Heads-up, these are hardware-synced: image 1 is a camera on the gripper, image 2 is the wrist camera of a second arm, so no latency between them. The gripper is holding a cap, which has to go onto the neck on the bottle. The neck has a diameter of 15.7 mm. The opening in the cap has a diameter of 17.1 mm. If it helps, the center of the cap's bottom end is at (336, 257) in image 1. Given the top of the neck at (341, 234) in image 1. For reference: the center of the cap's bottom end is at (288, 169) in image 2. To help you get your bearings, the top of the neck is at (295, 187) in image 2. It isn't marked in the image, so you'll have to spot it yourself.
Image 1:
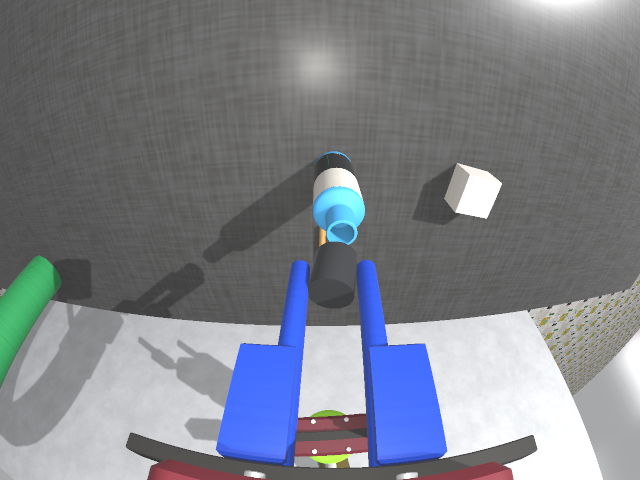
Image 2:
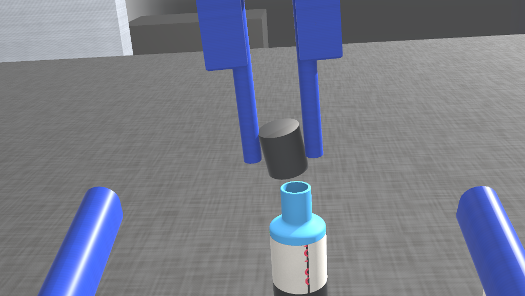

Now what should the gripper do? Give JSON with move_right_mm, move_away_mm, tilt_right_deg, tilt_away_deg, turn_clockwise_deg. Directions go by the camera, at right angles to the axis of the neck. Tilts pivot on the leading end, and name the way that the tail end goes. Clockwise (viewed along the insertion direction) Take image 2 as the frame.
{"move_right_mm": 3.1, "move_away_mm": 4.9, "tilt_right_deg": 10, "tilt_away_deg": 6, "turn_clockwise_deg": 0}
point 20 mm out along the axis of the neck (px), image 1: (345, 259)
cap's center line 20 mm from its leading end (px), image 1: (331, 289)
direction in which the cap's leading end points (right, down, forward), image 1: [0.16, -0.65, 0.74]
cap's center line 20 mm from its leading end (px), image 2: (279, 133)
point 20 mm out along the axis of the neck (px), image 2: (293, 150)
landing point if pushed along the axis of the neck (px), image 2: (289, 191)
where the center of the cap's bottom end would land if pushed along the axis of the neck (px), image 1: (335, 242)
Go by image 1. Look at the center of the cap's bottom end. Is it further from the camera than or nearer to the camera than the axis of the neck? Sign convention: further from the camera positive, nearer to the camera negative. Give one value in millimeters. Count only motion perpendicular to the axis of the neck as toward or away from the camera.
4.5
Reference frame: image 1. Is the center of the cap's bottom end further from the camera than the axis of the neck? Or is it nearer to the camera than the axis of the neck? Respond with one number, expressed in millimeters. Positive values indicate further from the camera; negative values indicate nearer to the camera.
4.5
